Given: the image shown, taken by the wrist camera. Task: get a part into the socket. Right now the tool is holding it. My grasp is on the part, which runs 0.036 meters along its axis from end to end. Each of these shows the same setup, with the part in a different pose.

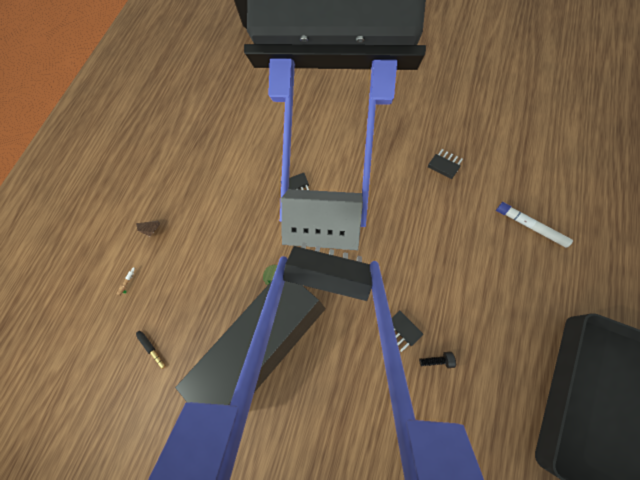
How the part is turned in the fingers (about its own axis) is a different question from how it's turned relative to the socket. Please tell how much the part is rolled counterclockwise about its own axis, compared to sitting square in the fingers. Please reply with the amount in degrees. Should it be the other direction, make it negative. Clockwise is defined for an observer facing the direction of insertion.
-10

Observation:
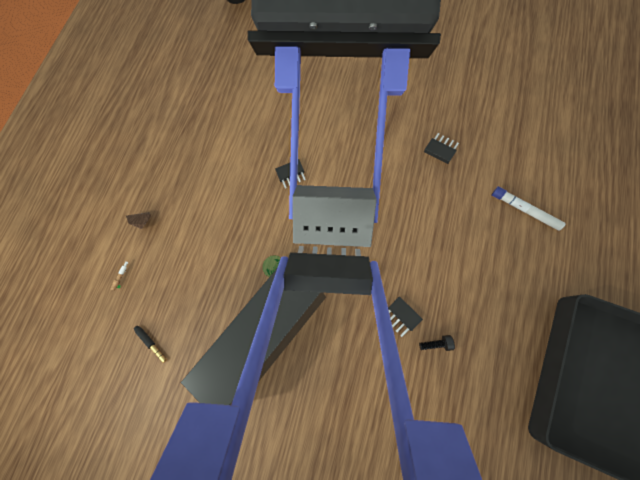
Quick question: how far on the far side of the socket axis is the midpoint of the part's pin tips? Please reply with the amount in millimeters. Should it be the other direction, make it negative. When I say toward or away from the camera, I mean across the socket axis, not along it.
0.0
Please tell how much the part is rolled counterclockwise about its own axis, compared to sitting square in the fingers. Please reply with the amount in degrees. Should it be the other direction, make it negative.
0

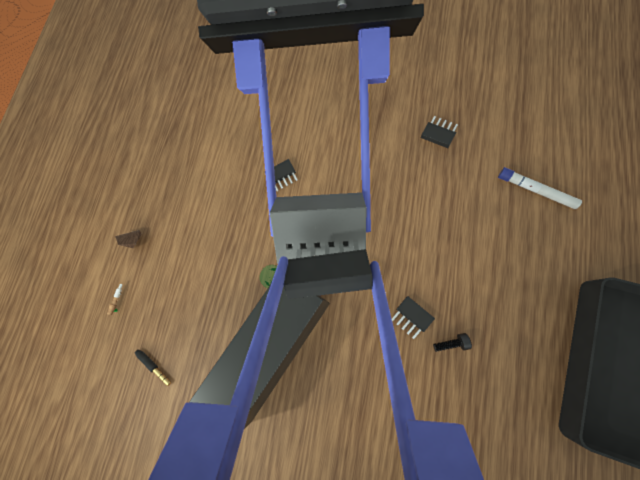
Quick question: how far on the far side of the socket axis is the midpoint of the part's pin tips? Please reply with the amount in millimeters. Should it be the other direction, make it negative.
0.6
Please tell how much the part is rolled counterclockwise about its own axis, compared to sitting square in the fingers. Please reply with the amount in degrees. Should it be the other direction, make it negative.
11

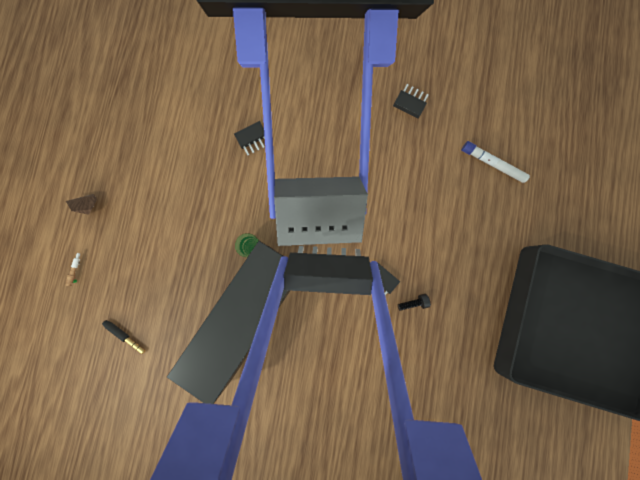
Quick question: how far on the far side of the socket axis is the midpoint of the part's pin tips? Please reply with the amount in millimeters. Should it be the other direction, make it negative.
5.9
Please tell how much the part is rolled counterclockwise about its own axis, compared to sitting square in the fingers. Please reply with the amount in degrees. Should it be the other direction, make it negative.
0

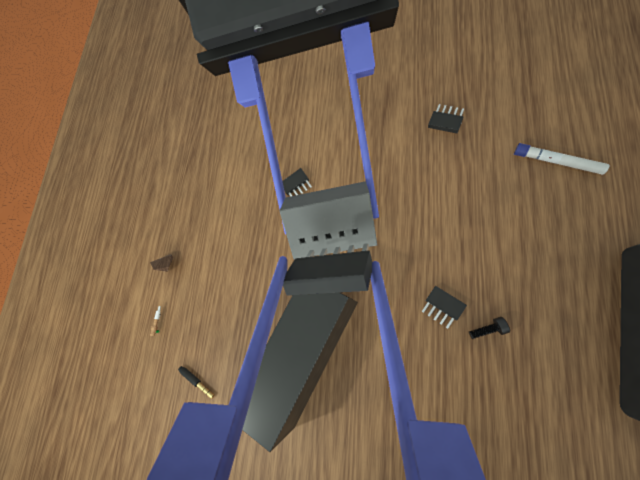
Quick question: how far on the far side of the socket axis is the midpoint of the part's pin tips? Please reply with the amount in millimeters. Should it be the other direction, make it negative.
2.5
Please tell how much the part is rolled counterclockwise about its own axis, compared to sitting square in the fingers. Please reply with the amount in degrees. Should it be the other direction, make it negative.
17

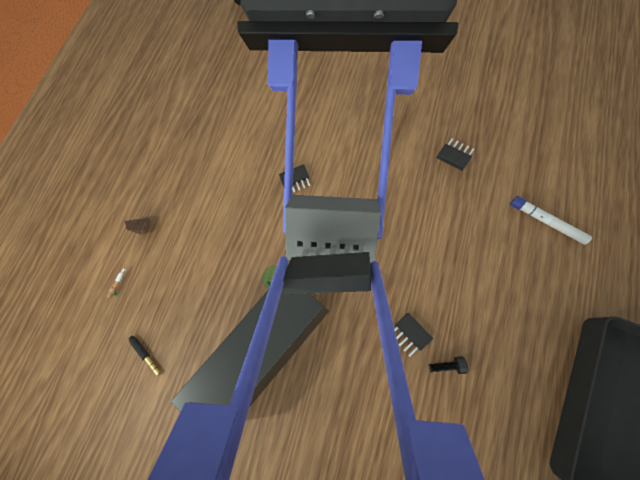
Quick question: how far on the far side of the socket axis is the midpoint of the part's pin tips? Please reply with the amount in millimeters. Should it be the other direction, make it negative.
1.0
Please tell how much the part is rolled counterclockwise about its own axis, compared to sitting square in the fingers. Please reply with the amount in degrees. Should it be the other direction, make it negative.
11

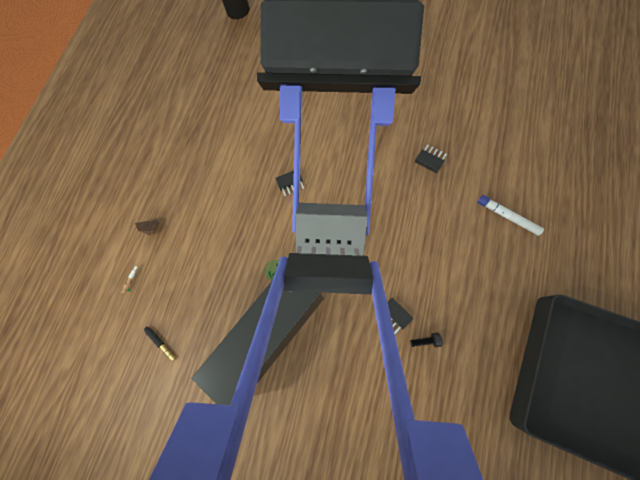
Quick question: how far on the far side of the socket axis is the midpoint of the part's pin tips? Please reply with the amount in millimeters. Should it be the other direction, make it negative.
-21.2
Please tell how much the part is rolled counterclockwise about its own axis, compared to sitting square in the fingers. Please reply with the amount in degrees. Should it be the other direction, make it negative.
0

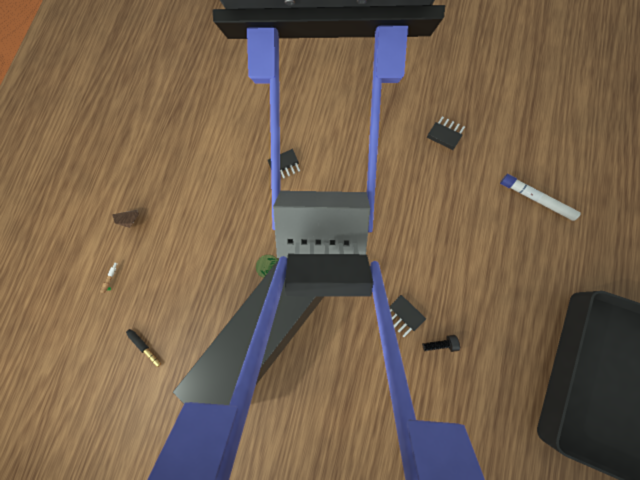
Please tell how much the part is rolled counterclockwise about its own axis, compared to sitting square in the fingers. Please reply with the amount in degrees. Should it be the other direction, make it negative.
0
